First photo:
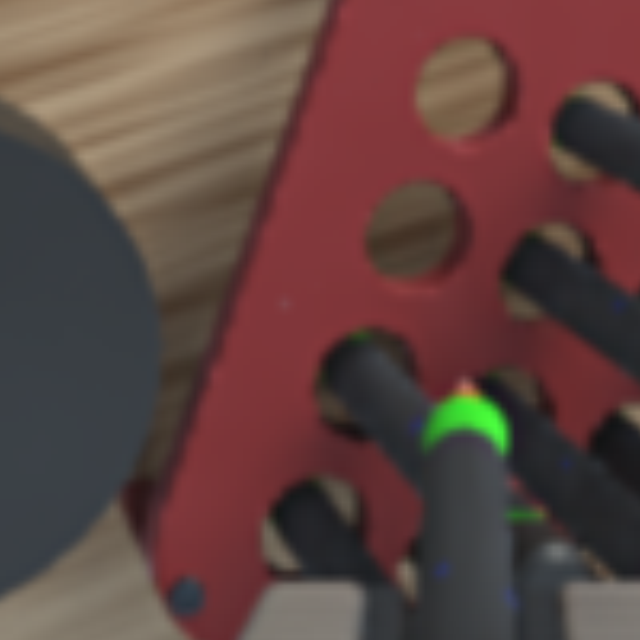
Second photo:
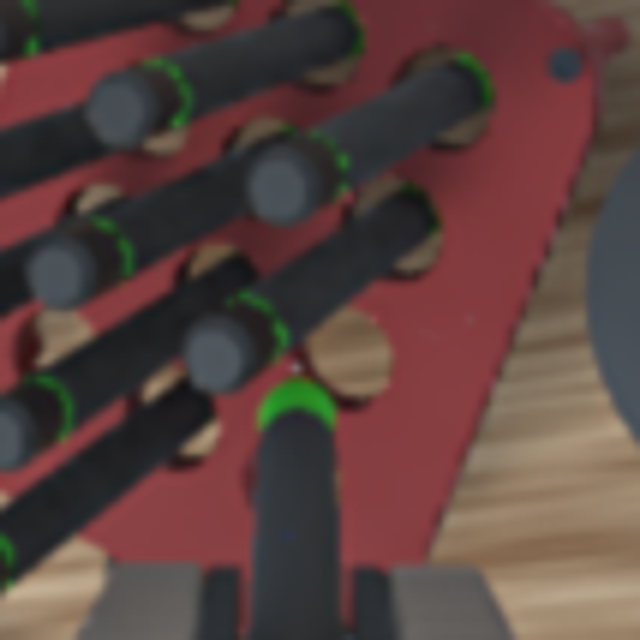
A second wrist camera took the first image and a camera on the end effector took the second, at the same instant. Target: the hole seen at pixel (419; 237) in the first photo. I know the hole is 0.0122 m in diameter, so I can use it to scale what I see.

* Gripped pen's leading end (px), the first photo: (465, 385)
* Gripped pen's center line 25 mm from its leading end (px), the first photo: (465, 477)
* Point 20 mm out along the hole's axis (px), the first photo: (478, 284)
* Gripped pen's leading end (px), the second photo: (297, 370)
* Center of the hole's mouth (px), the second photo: (341, 358)
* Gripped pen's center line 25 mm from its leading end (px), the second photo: (297, 455)
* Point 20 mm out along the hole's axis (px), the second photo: (285, 408)
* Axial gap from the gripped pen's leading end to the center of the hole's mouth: 29.0 mm
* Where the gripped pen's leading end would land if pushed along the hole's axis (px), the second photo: (378, 302)
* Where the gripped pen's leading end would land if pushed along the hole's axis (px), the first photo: (380, 305)

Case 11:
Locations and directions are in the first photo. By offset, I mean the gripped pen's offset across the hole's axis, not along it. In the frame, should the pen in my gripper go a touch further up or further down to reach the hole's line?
up

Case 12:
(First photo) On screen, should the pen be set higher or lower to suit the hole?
higher

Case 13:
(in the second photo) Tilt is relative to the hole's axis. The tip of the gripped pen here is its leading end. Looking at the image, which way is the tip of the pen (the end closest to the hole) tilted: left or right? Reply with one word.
left
